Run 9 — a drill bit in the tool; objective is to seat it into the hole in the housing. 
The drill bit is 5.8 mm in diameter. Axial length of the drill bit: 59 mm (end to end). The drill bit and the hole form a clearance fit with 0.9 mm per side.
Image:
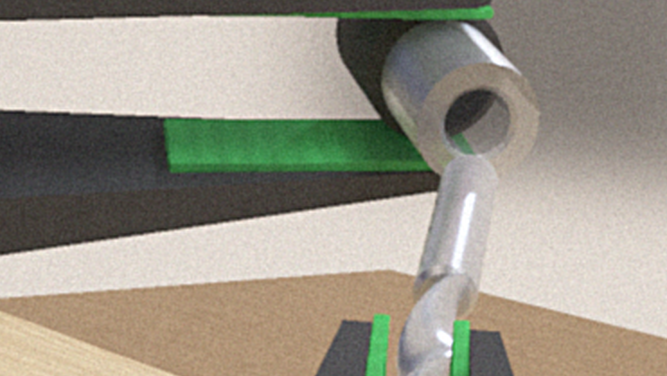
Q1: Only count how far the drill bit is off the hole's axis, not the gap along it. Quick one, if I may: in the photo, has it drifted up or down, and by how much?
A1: Down, 2.6 mm
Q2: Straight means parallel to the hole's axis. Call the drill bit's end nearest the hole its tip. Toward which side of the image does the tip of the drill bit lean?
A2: Right
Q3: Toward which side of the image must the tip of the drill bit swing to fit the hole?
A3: Left
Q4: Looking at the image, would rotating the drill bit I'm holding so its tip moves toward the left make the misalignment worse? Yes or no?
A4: No
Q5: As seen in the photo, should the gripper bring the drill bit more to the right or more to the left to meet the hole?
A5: It should bring it more to the right.
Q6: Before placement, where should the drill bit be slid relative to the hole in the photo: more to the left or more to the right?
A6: It should be slid more to the right.
